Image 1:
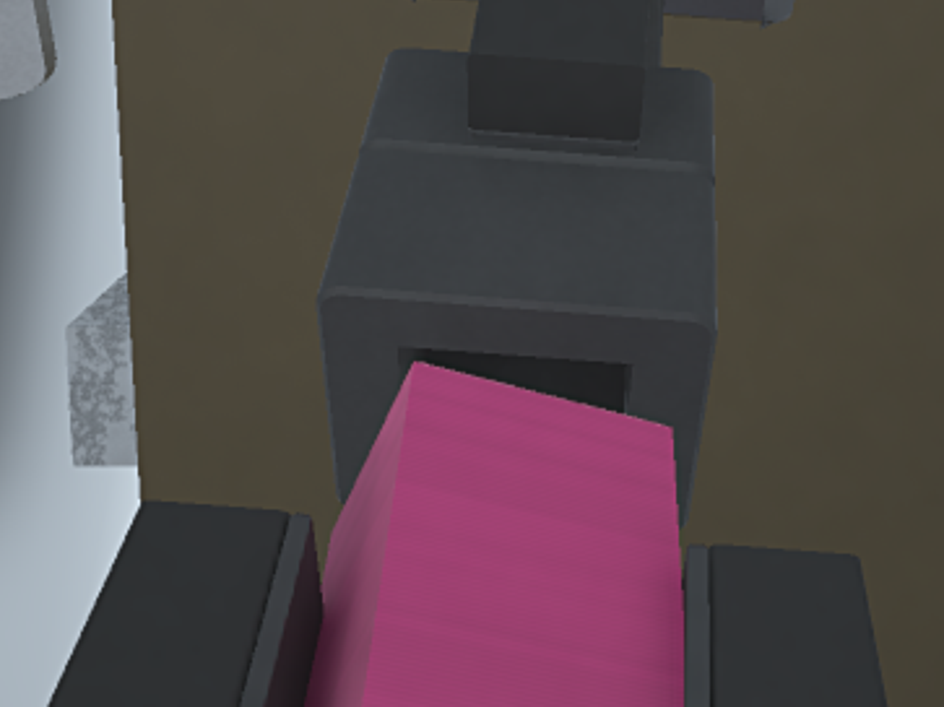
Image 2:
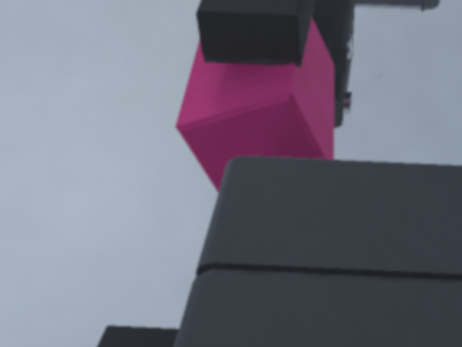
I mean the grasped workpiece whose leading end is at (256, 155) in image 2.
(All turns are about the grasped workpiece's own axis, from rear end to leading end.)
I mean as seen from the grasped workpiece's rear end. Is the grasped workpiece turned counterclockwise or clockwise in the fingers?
Clockwise

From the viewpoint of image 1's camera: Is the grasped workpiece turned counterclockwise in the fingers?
No

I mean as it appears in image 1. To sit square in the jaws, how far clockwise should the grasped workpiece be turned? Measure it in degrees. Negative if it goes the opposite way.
-18.7

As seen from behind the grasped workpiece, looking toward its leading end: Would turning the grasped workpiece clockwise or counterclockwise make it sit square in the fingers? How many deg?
18.7 degrees counterclockwise
